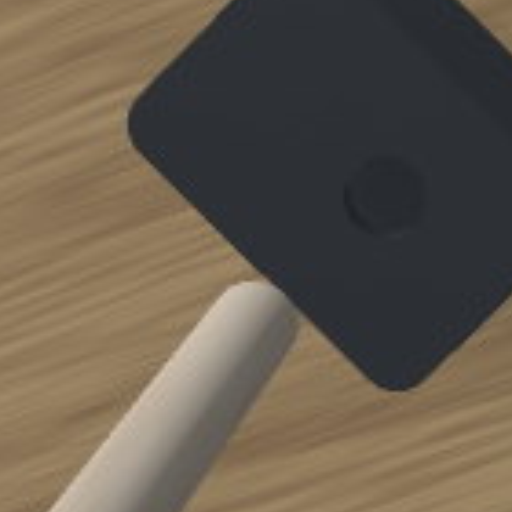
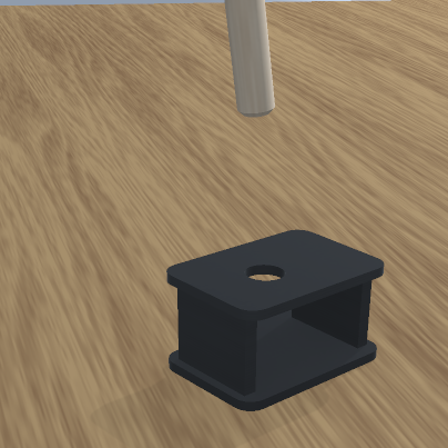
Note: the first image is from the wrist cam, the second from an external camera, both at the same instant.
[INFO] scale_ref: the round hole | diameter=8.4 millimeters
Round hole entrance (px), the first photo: (384, 196)
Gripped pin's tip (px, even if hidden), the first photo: (259, 316)
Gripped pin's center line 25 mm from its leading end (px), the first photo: (151, 464)
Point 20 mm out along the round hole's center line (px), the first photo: (319, 250)
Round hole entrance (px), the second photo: (264, 272)
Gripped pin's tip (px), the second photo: (256, 113)
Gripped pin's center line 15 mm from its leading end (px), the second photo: (247, 31)
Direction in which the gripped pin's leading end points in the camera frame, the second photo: [0.08, 0.85, 0.53]
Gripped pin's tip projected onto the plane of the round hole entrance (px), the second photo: (253, 269)
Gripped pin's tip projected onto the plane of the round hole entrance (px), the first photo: (373, 220)
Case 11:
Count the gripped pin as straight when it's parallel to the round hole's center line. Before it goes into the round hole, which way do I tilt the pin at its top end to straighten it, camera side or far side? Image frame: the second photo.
Far side
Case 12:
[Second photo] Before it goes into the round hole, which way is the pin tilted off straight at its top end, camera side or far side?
Camera side
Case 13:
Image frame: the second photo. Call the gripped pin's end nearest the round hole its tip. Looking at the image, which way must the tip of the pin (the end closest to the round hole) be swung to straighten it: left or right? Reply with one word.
left
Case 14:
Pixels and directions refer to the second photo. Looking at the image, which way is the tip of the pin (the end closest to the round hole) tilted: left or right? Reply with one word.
right
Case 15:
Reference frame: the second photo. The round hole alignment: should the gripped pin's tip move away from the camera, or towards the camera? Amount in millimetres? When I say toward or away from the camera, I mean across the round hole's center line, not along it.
Towards, 1.3 mm
